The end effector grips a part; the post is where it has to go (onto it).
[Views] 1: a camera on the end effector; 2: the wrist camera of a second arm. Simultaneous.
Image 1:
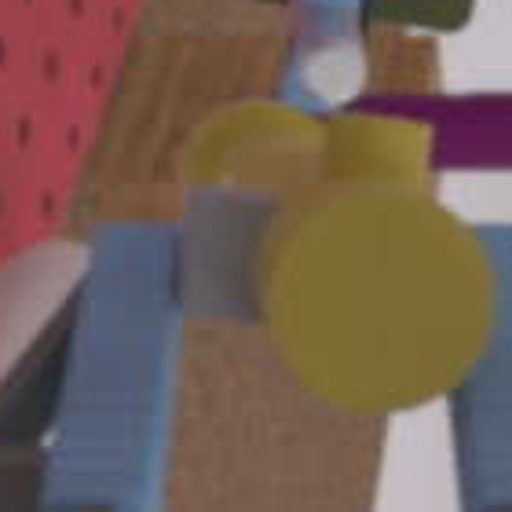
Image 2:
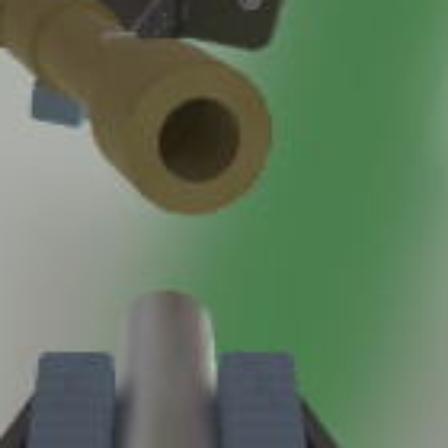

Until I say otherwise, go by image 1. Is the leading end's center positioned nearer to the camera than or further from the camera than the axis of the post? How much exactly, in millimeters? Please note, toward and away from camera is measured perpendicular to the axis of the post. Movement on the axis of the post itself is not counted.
further, 1.1 mm
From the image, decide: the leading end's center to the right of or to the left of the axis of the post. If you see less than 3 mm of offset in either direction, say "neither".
left
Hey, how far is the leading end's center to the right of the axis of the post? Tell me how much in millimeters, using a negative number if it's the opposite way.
-10.2
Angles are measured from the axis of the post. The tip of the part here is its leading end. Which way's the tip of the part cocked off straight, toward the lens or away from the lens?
Away
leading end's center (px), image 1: (254, 173)
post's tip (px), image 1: (332, 73)
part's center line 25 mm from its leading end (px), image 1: (277, 196)
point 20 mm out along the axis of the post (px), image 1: (341, 128)
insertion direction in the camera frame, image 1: [-0.03, -0.39, 0.92]
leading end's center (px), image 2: (199, 140)
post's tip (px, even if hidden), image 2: (166, 329)
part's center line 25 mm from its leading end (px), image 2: (136, 92)
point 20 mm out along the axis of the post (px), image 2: (166, 253)
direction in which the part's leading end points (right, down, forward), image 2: [0.29, 0.35, -0.89]
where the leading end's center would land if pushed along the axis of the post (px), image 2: (205, 231)
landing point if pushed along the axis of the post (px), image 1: (252, 89)
